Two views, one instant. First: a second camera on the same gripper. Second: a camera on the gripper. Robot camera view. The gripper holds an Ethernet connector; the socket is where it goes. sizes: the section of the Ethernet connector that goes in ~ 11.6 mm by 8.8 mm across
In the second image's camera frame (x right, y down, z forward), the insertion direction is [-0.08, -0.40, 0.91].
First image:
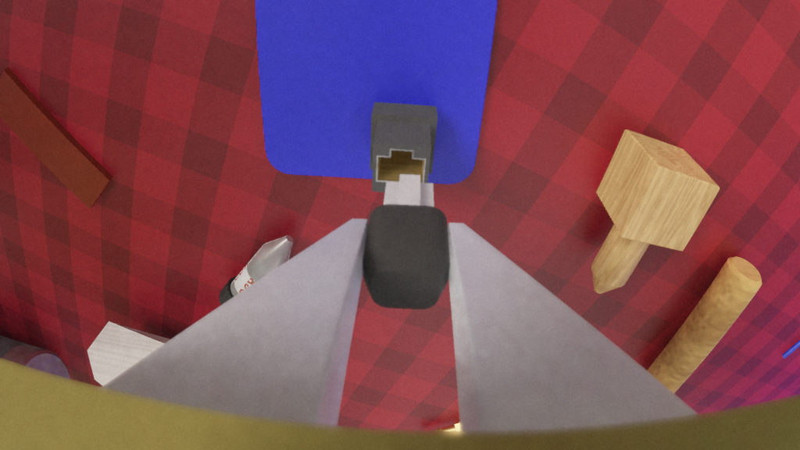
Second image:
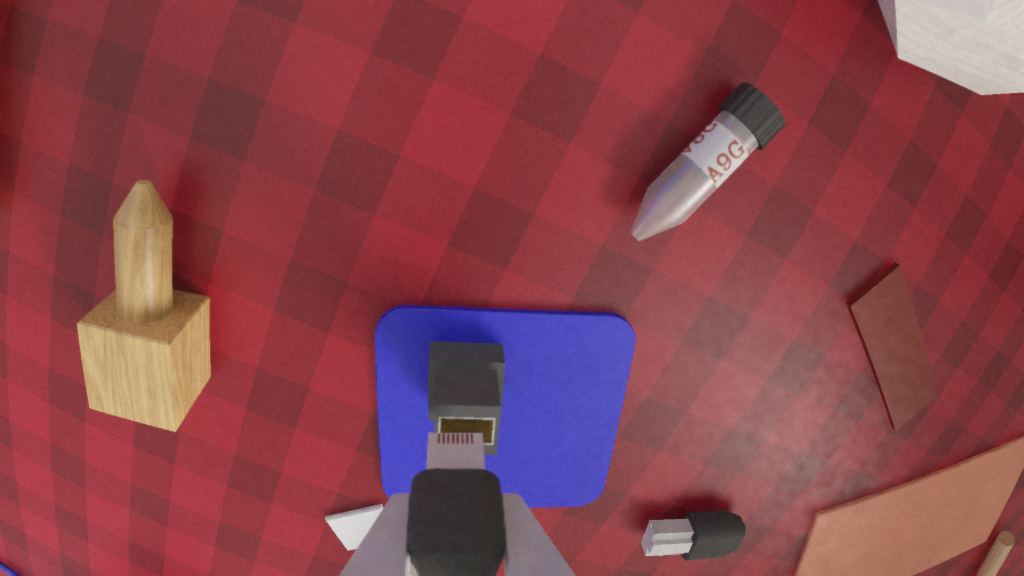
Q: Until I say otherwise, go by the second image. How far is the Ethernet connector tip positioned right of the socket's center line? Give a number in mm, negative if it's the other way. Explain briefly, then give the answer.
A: Tip at (455, 444), socket at (466, 431)
Gap along the axis ≈ 7.7 mm
Pushed straight in, it lands at (455, 423)
Its miss has a component of 10.9 px left
Scale that way ≈ 4.35 px/mm
Offset = 10.9 / 4.35 = 2.5 mm
Final answer: -2.5

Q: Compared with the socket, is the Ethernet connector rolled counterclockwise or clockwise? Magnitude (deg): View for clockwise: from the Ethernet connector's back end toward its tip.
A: Counterclockwise, 2°

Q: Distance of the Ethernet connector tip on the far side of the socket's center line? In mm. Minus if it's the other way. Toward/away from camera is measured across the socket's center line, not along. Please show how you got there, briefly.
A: The second image: tip at (455, 444), socket at (466, 431)
The first image: tip at (409, 193), socket at (400, 170)
Let g be the gap along the axis, d the offset away from the second image's camera, and s the offset to the right in the second image
s ≈ -2.5 mm
In the second image it looks 2.8 mm out along the axis: 0.61 g + 0.79 d + 0.01 s = 2.8
In the first image it looks 5.6 mm out along the axis: 0.48 g - 0.88 d + 0.05 s = 5.6
Solving: g = 7.7 mm, d = -2.3 mm
Final answer: -2.3

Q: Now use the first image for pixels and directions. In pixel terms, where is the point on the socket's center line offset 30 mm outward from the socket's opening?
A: (395, 238)

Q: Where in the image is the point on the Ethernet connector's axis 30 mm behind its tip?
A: (405, 271)

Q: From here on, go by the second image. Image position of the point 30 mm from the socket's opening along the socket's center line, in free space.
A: (469, 525)

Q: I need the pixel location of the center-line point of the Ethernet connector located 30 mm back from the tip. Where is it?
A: (456, 547)

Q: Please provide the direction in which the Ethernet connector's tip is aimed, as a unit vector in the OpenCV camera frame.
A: [-0.08, -0.40, 0.91]

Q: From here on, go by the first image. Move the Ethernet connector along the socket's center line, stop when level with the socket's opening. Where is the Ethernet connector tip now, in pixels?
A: (409, 178)

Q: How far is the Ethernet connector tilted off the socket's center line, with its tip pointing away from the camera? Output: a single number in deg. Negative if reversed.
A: 0

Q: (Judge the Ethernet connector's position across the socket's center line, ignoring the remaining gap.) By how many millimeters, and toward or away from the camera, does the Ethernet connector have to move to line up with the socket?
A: 2.3 mm toward the camera.

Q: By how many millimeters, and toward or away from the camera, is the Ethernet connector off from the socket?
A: 2.3 mm away from the camera.
